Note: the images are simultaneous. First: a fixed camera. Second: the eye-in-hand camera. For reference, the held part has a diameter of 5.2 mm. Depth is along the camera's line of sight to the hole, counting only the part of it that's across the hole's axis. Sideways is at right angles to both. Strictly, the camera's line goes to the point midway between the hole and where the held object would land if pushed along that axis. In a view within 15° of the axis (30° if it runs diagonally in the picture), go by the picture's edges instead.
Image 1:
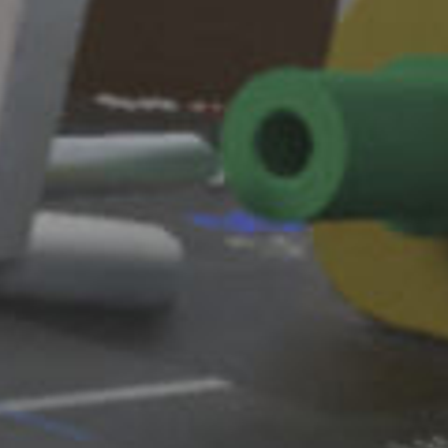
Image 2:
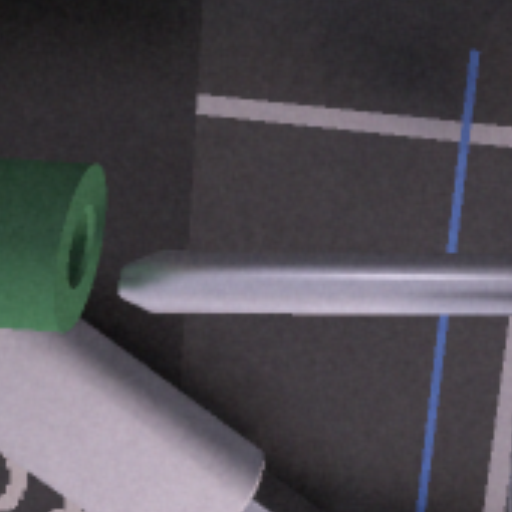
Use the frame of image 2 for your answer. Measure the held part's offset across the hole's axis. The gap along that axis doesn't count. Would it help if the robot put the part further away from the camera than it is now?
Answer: No
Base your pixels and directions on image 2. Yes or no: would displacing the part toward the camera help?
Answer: Yes
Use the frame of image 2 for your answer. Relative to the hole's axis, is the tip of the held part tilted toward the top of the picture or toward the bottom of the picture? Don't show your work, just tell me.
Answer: down
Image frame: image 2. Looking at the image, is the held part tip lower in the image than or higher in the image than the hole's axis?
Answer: lower
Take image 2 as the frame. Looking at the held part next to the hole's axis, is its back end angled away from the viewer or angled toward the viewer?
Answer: toward
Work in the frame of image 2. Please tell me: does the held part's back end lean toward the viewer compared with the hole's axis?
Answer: yes
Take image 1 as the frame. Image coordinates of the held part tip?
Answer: (208, 163)
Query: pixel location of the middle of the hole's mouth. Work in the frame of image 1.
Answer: (282, 146)
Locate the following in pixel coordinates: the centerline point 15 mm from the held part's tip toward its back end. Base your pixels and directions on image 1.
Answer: (108, 168)
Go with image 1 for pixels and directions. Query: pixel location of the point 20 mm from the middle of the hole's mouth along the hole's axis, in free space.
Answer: (139, 148)
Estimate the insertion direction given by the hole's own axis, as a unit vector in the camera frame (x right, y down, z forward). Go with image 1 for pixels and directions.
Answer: [0.57, 0.06, 0.82]
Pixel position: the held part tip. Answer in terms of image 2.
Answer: (123, 281)
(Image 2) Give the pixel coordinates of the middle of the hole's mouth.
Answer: (81, 246)
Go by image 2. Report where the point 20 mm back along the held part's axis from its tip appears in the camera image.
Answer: (342, 282)
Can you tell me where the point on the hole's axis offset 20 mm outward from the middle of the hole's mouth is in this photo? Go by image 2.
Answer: (307, 261)
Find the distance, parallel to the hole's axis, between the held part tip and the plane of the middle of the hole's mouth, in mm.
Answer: 3 mm
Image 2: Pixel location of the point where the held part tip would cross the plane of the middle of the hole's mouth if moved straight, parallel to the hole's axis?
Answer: (91, 279)
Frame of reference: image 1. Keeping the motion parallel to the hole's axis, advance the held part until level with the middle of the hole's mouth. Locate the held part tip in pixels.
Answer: (228, 163)
